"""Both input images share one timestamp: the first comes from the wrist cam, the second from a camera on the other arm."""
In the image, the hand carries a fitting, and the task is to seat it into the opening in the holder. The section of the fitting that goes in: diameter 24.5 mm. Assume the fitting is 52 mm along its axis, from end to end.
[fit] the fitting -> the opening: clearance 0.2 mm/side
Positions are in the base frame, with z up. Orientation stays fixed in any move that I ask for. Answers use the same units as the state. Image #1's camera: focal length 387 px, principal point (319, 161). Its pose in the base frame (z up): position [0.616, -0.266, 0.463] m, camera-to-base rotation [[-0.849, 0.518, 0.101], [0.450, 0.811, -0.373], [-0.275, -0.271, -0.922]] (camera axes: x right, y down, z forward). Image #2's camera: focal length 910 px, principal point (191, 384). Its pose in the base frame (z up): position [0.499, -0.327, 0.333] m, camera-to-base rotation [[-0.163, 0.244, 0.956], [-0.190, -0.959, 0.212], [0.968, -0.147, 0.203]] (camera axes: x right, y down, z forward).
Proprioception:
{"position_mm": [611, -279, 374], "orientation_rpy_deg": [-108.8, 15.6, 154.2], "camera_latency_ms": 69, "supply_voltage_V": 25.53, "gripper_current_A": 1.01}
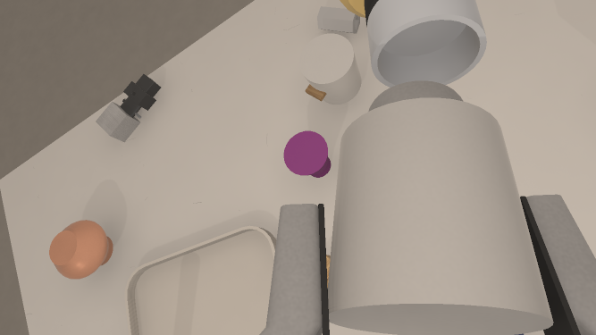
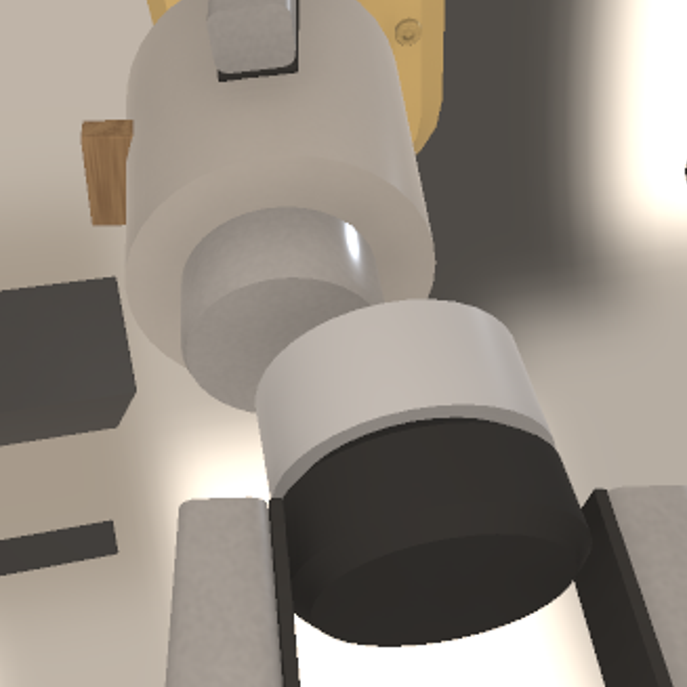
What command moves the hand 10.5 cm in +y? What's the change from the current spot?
[0, 105, 0]
